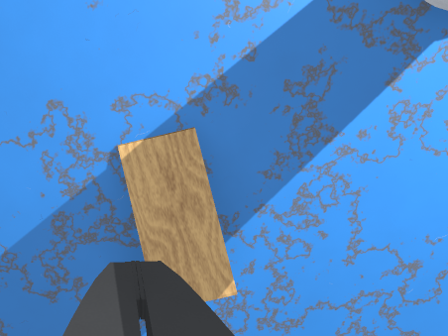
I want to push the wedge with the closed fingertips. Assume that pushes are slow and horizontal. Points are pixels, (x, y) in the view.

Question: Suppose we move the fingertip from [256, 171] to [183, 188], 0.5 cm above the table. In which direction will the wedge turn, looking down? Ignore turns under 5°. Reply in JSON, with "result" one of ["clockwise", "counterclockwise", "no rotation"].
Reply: {"result": "counterclockwise"}
